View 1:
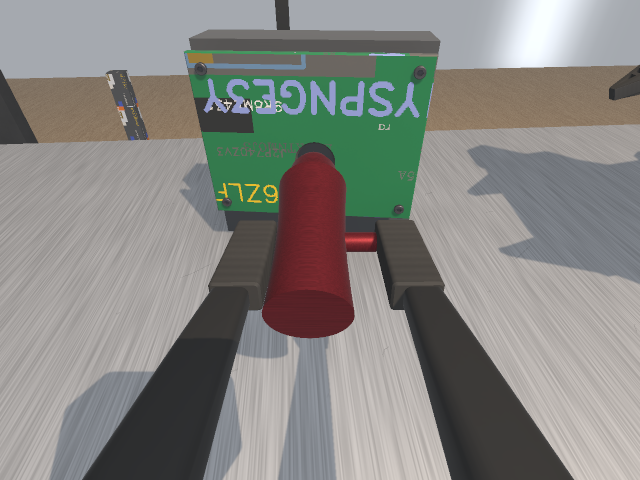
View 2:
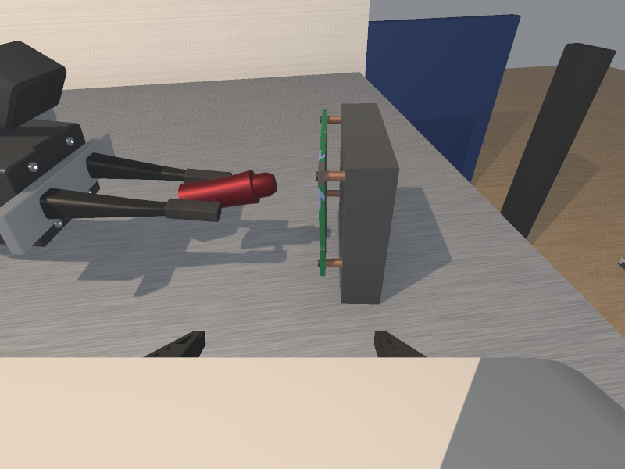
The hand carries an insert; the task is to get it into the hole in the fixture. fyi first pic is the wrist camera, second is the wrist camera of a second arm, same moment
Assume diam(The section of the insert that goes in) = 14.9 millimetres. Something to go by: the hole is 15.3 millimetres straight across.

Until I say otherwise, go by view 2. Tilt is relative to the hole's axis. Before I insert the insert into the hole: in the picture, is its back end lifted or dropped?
Dropped

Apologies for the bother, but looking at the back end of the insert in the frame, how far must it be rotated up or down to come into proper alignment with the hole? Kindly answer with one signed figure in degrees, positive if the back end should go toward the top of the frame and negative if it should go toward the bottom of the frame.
+10°

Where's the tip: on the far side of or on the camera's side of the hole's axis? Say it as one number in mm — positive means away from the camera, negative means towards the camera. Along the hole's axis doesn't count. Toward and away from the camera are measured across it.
-8.4
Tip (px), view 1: x=313, y=165
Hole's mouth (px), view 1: x=315, y=161
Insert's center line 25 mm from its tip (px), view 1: x=311, y=217
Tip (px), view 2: x=274, y=182
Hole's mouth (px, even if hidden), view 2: x=321, y=197
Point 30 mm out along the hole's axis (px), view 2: x=274, y=197
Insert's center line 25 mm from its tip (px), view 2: x=235, y=190
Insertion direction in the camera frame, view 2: [1.00, 0.01, -0.06]
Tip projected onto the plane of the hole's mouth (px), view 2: x=321, y=182
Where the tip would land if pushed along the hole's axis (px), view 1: x=320, y=133

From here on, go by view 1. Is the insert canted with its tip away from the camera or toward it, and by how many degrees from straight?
Tip toward the camera, 8°
